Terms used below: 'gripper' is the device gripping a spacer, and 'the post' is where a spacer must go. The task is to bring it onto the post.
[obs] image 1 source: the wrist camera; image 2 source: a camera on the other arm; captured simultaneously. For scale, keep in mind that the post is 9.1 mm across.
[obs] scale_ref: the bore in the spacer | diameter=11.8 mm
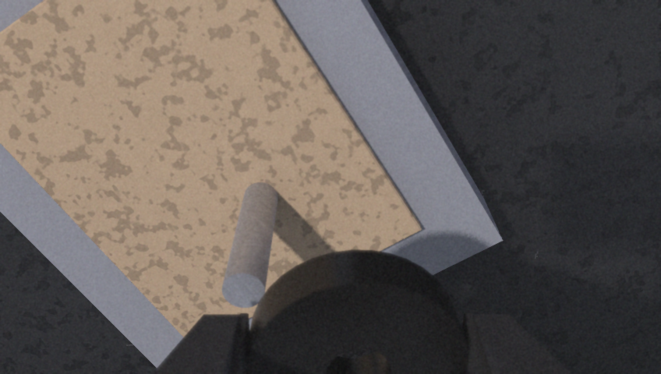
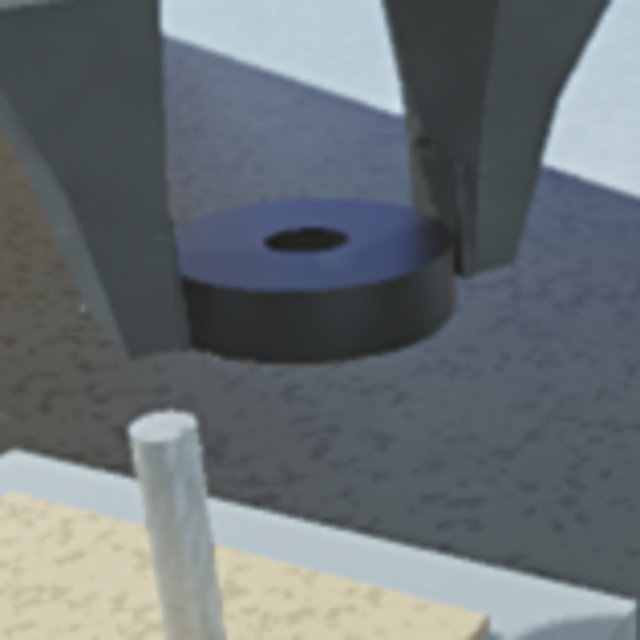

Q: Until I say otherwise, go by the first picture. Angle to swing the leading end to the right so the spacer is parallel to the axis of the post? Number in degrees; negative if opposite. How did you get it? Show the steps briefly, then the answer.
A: Leading end at x=353, y=335
10 mm back along its center line: x=358, y=372
If it were straight, that would be at x=355, y=372
The difference has a component of 2.6 px to the right
At about 5.47 px/mm, that's 2.6 / 5.47 = 0.5 mm
Its back end leans asin(0.5 / 10) = 3° that way, so its leading end points to the left
=> 3
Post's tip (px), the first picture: x=243, y=290
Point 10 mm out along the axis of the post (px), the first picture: x=237, y=321
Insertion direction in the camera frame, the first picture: [0.00, -0.47, 0.89]
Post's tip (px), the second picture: x=163, y=426
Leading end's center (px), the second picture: x=310, y=311
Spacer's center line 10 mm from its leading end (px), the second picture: x=306, y=243
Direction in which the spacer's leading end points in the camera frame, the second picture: [0.02, 0.91, 0.42]
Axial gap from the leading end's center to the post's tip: 12.1 mm
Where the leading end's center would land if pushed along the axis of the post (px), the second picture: x=318, y=389
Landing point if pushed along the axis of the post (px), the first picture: x=351, y=297

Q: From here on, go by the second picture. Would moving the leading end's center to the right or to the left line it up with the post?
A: Left

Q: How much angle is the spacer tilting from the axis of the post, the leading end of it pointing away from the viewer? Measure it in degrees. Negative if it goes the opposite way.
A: -1
